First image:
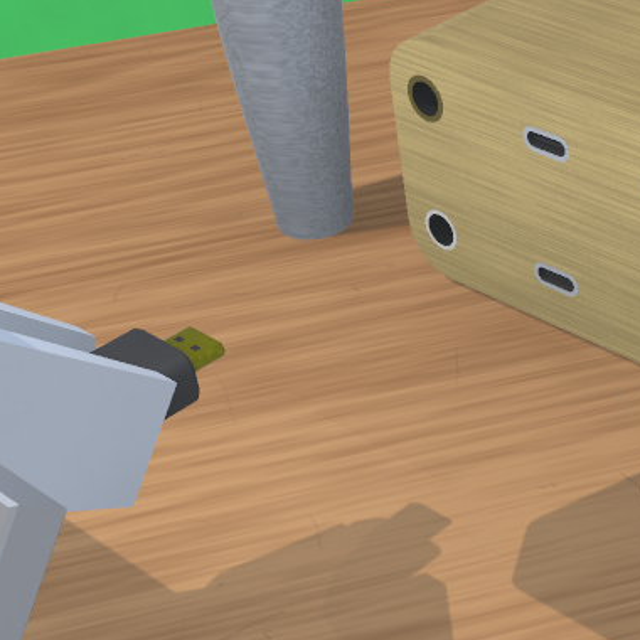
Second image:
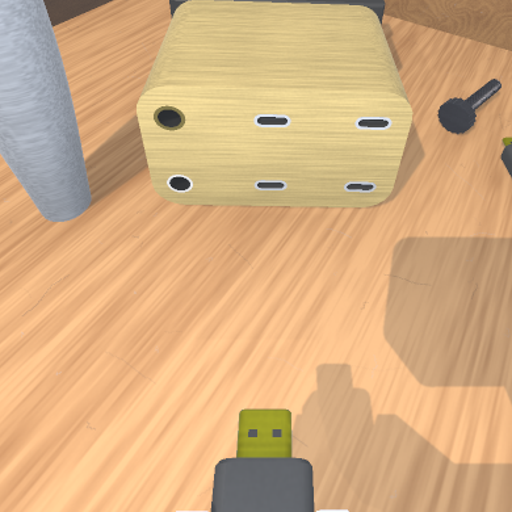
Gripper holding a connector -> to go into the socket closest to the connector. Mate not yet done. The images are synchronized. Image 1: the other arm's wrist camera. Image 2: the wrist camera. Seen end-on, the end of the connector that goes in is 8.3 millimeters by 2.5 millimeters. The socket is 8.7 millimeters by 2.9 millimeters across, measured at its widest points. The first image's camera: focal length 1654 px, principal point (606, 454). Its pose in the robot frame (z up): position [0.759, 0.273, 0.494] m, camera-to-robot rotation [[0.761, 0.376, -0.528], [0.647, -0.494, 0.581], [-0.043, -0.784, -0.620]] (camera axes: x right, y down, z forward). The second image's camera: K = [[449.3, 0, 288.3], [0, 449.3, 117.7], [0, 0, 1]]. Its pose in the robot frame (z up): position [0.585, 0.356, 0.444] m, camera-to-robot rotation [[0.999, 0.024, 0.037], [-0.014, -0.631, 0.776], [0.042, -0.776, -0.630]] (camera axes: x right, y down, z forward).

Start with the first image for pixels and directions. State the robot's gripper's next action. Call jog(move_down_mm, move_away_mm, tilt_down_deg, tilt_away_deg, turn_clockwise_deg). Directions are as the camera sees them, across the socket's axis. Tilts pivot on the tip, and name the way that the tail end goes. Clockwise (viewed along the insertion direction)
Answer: jog(-0.1, -0.1, 0, 0, 0)

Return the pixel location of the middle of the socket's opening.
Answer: (546, 143)

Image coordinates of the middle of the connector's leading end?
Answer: (207, 340)

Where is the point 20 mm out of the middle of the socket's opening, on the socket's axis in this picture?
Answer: (463, 191)

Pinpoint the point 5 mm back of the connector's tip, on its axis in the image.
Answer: (179, 356)

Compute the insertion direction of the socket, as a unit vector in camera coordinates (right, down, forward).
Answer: [0.65, -0.49, 0.58]

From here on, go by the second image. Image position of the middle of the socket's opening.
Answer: (272, 120)

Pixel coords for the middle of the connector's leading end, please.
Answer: (265, 411)

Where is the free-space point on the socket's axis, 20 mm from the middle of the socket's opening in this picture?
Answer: (271, 171)

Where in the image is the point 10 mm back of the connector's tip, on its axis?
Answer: (263, 491)

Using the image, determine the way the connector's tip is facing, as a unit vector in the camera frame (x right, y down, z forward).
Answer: [-0.01, -0.63, 0.78]

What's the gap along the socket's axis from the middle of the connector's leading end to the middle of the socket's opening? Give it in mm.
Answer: 72.5 mm

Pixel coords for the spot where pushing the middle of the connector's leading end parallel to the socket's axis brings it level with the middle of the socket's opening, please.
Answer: (272, 121)

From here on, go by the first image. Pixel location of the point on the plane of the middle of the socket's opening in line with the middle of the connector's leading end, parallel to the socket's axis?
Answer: (546, 144)

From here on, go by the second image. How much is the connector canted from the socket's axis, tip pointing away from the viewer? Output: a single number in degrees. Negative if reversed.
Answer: 0.0

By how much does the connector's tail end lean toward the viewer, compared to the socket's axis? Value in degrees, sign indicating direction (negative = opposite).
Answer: 0.0
